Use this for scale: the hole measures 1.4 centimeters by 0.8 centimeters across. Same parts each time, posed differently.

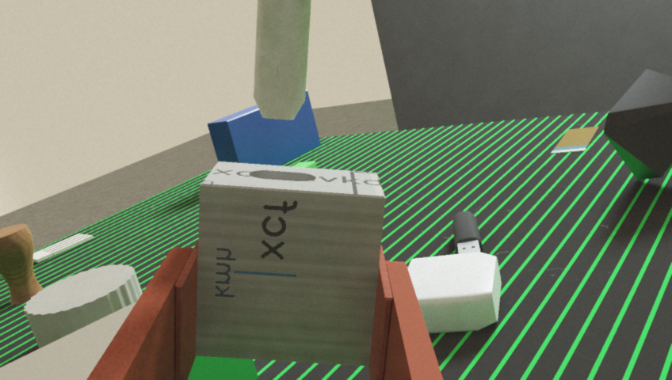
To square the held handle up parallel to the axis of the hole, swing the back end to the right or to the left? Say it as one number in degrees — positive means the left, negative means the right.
0
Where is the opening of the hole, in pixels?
(282, 175)
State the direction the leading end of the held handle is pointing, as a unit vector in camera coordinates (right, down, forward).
[-0.07, 0.97, 0.24]

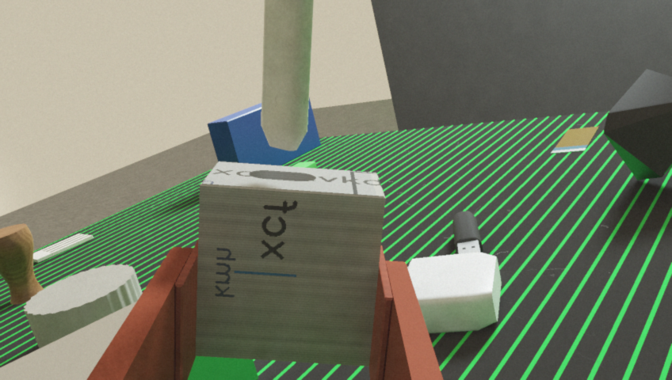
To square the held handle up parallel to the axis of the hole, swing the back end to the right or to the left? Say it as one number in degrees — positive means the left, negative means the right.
-1
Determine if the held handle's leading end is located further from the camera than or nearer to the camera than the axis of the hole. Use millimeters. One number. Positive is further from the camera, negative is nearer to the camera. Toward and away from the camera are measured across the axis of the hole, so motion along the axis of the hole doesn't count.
-2.9
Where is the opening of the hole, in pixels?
(282, 175)
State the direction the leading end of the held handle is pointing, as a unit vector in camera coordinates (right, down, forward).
[-0.06, 0.95, 0.31]

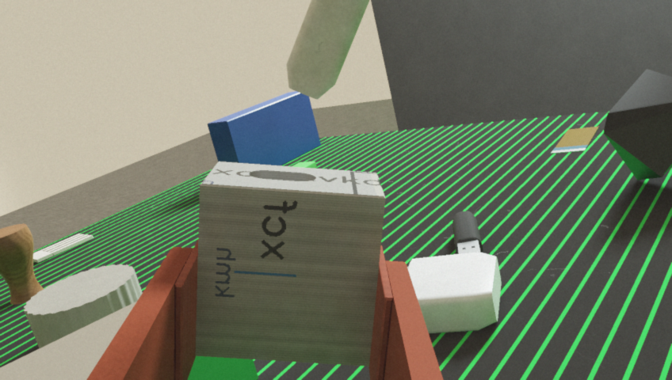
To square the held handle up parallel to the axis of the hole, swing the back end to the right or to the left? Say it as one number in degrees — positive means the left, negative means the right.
18
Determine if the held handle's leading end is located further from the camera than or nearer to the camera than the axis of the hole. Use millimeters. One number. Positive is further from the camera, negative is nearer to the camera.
-1.1
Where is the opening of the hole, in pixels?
(282, 175)
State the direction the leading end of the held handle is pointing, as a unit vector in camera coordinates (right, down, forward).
[-0.38, 0.90, 0.22]

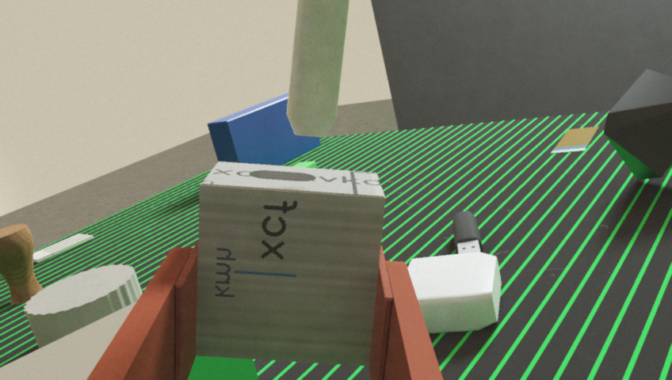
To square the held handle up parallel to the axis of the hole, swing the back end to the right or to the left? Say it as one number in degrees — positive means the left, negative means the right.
2
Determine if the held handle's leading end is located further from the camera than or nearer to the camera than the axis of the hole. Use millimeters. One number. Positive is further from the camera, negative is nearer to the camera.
-1.7
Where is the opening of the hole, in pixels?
(282, 175)
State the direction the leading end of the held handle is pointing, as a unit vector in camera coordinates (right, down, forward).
[-0.11, 0.98, 0.19]

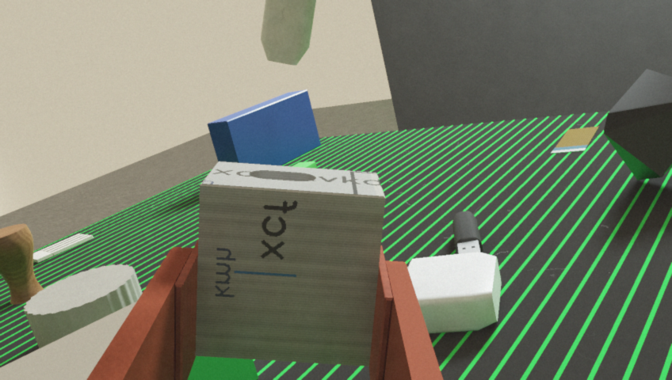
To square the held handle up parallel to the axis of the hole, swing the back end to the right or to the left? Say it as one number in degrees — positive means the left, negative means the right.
5
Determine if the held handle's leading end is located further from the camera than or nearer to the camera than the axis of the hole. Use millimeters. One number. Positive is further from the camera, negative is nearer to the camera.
4.9
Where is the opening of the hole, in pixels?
(282, 175)
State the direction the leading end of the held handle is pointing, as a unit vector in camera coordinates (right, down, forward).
[-0.16, 0.96, 0.25]

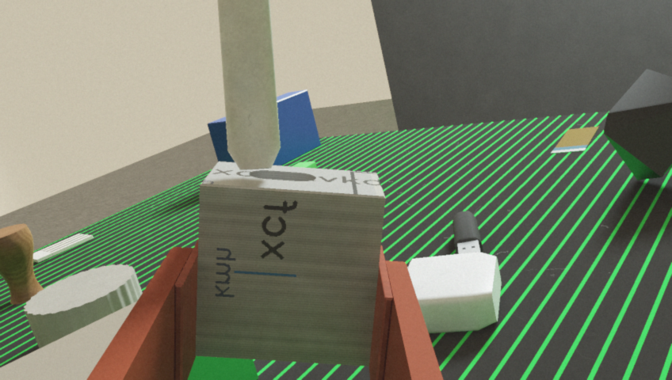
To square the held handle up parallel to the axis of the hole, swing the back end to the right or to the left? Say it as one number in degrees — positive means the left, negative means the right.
-7
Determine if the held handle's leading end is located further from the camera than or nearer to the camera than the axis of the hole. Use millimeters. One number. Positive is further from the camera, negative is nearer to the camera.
-3.7
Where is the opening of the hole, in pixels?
(282, 175)
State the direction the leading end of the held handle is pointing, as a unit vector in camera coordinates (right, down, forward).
[0.07, 1.00, -0.01]

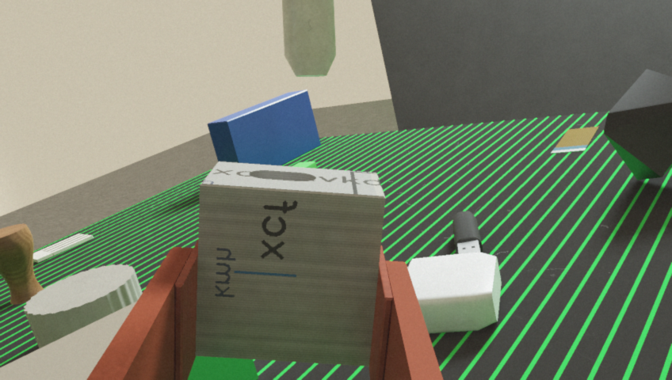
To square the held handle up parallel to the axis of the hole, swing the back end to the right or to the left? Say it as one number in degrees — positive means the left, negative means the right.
-6
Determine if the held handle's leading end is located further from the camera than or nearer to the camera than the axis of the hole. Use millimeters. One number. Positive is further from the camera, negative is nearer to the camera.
-0.7
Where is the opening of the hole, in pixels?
(282, 175)
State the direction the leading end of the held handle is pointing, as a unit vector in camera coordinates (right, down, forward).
[0.04, 1.00, 0.06]
